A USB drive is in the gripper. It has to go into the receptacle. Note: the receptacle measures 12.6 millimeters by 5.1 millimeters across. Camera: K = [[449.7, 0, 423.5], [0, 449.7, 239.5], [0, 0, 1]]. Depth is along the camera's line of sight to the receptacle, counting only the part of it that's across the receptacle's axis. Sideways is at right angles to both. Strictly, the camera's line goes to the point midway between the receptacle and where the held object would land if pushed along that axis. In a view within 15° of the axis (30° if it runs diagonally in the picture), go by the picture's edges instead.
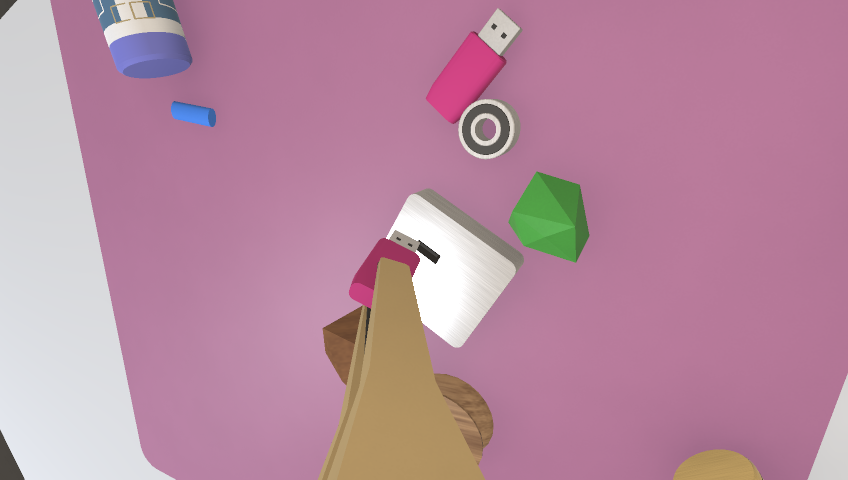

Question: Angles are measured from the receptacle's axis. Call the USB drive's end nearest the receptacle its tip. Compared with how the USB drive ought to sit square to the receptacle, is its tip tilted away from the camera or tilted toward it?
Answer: Away from the camera
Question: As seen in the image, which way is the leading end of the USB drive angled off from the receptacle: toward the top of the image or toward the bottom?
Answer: top
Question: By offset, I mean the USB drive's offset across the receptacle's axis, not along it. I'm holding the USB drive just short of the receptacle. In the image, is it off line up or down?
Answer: up
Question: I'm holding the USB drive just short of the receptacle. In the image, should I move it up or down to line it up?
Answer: down
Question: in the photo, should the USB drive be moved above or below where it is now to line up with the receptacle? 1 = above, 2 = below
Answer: 2
